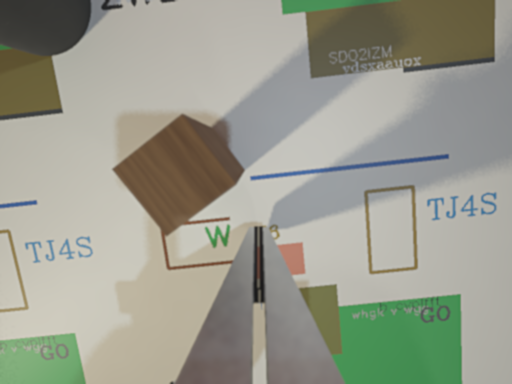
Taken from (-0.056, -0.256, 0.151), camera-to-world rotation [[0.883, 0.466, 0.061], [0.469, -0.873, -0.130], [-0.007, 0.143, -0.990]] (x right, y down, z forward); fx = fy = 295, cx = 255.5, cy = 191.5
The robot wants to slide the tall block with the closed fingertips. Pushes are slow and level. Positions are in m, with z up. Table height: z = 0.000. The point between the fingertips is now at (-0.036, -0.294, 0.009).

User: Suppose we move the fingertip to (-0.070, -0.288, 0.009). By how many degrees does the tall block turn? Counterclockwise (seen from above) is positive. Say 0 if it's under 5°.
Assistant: -25

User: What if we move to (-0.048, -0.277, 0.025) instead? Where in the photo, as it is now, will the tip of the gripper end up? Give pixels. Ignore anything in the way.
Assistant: (252, 201)

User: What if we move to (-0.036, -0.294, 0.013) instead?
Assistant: (258, 237)

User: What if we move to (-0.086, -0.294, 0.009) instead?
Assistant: (167, 188)

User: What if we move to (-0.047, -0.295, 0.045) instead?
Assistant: (230, 253)

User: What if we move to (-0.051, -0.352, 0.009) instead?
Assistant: (181, 318)

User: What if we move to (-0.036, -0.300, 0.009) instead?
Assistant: (252, 246)
